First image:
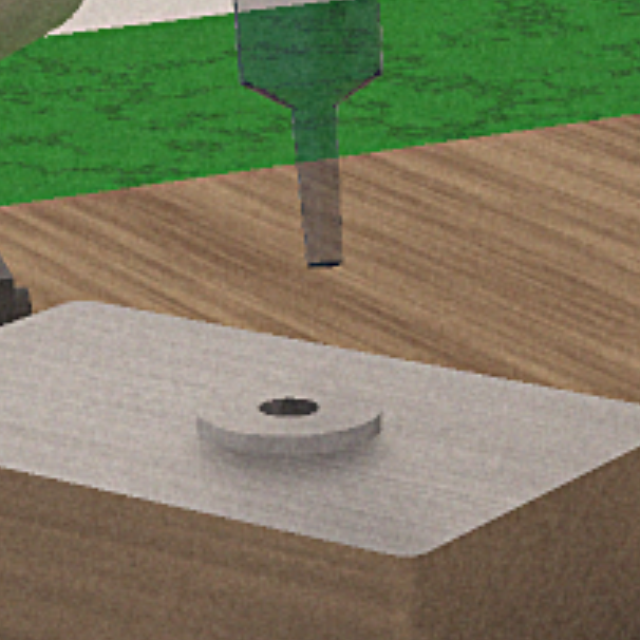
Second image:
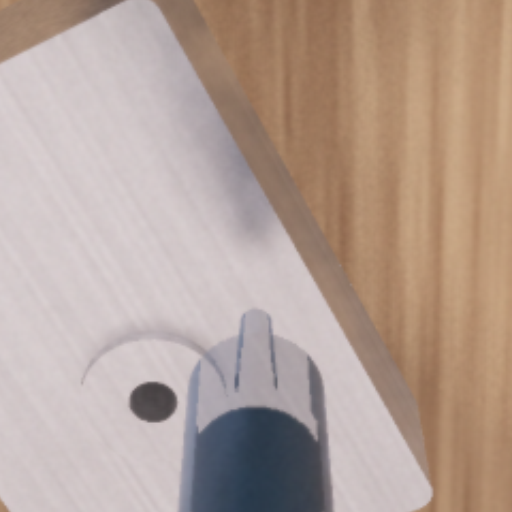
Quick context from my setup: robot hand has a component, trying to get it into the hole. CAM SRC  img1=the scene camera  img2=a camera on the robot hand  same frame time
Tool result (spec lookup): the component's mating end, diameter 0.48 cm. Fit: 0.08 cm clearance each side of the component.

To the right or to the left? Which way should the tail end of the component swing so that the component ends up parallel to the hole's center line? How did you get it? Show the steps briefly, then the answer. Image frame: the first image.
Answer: Tip at (325, 264)
20 mm back along its center line: (311, 71)
If it were straight, that would be at (323, 73)
The difference has a component of 12.5 px to the left
At about 9.73 px/mm, that's 12.5 / 9.73 = 1.3 mm
Its tail end leans asin(1.3 / 20) = 4° that way, so its tip points to the right
Answer: right

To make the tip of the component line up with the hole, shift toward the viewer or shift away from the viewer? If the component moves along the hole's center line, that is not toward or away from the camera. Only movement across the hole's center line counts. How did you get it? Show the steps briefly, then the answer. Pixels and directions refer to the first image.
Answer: The first image: tip at (325, 264), hole at (289, 407)
The second image: tip at (255, 323), hole at (153, 402)
Let g be the gap along the axis, d the offset away from the first image's camera, and s the offset to the right in the first image
s ≈ 3.8 mm
In the first image it looks 14.8 mm out along the axis: 0.96 g + 0.3 d = 14.8
In the second image it looks -10.2 mm out along the axis: 0.55 g - 0.78 d + 0.32 s = -10.2
Solving: g = 8.9 mm, d = 20.9 mm
Answer: toward

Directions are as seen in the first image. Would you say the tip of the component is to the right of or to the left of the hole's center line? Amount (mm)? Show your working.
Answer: Tip at (325, 264), hole at (289, 407)
Gap along the axis ≈ 9.0 mm
Pushed straight in, it lands at (325, 347)
Its miss has a component of 37.2 px to the right
Scale that way ≈ 9.68 px/mm
Offset = 37.2 / 9.68 = 3.8 mm
Answer: 3.8 mm right

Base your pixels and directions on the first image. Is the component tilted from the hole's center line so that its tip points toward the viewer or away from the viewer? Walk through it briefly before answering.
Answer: If it were straight, the component would be seen about 75° from end-on
It's seen about 80° from end-on
Its tail end leans 80 - 75 = 5° away from the viewer, so its tip points toward the viewer
Answer: toward
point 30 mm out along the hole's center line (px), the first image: (285, 110)
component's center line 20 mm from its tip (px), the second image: (255, 398)
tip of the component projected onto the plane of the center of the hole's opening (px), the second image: (254, 286)
